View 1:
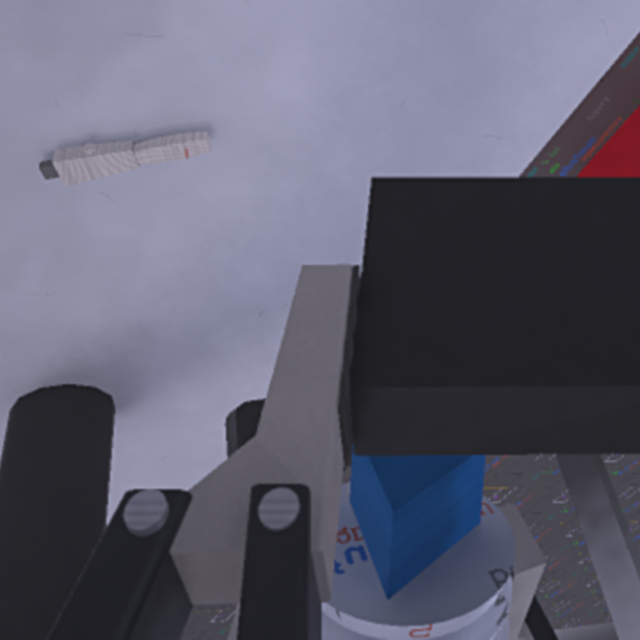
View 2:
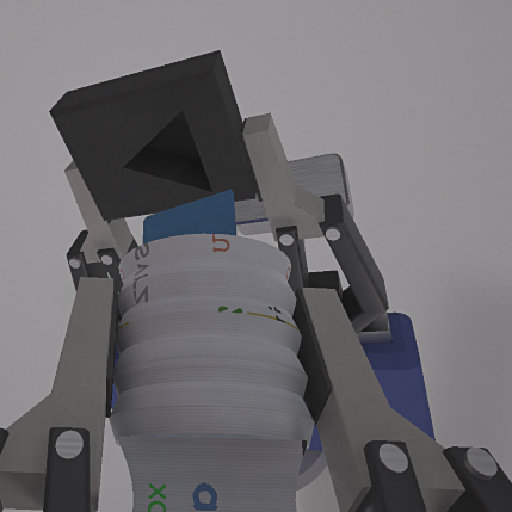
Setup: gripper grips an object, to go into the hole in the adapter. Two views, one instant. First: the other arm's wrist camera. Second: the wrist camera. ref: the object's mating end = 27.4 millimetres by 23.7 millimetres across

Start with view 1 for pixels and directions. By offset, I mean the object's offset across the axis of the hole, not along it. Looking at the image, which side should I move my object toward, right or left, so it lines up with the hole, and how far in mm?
Right, 14 mm

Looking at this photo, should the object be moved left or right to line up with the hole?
It should be moved right.

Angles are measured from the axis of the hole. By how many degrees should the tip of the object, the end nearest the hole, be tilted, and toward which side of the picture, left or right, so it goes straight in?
2.2° to the left

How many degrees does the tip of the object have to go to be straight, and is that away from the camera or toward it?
24.3°, toward the camera

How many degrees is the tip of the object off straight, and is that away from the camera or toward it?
24.3°, away from the camera

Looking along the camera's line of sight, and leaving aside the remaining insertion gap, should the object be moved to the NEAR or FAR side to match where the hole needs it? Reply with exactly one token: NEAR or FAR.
FAR
